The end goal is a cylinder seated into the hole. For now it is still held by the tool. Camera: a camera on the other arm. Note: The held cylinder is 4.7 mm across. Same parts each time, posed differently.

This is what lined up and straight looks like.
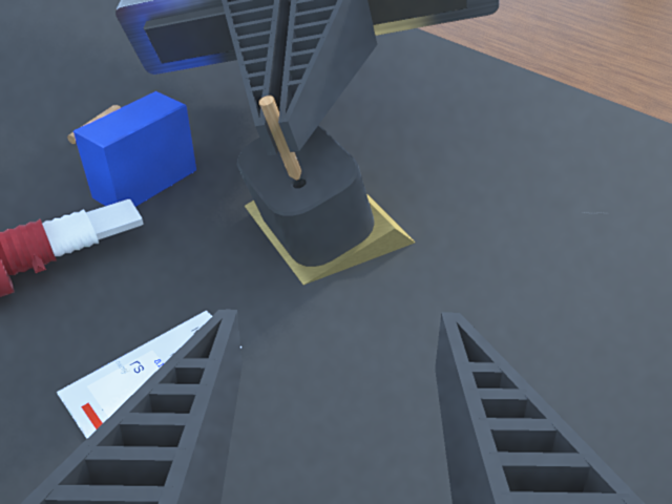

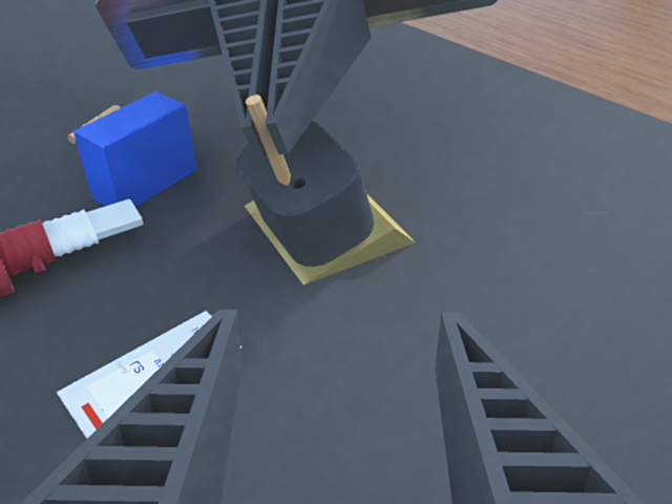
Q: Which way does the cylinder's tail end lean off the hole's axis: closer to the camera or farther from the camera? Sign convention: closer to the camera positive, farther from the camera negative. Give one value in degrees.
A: -2

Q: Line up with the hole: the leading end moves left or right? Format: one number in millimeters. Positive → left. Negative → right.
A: -4

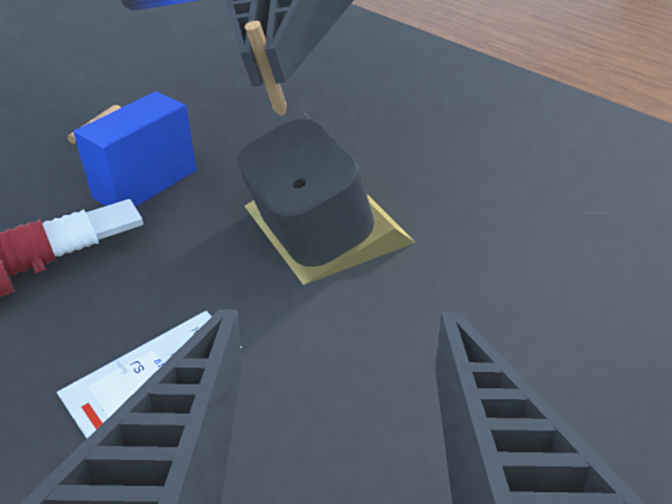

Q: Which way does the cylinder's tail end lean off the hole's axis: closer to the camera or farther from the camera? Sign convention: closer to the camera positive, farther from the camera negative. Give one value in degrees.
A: 2

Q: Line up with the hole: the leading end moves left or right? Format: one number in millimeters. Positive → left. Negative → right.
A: 3
